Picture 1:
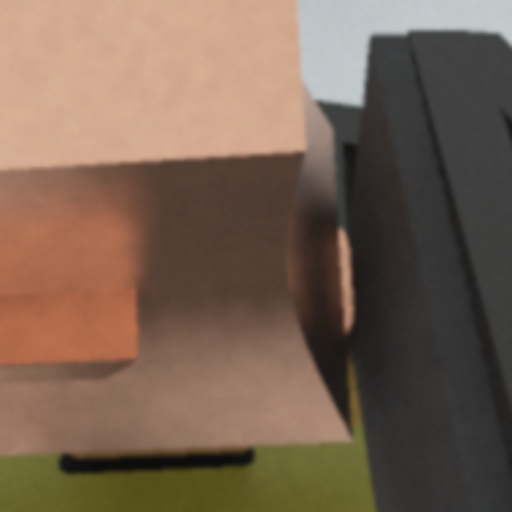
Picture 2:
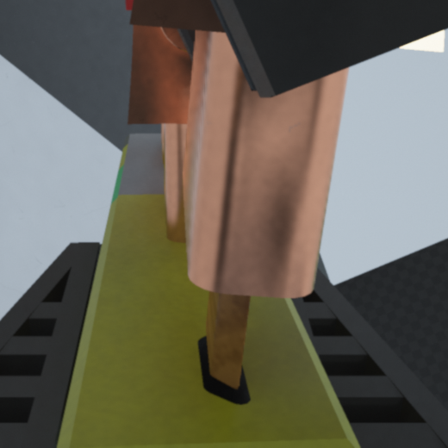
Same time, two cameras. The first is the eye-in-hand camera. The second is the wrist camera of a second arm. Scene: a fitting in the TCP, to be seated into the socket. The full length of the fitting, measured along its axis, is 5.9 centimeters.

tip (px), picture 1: (160, 438)
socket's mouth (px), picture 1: (155, 444)
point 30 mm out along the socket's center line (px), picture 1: (102, 209)
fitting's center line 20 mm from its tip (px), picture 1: (111, 326)
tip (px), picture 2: (219, 351)
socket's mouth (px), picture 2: (220, 362)
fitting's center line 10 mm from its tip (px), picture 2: (233, 233)
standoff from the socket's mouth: 0.8 mm
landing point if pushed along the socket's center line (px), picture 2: (219, 360)
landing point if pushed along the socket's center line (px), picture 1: (161, 443)
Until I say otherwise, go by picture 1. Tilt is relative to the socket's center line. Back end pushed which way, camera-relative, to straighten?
Away from the camera.
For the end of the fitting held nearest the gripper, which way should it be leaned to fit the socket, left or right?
right
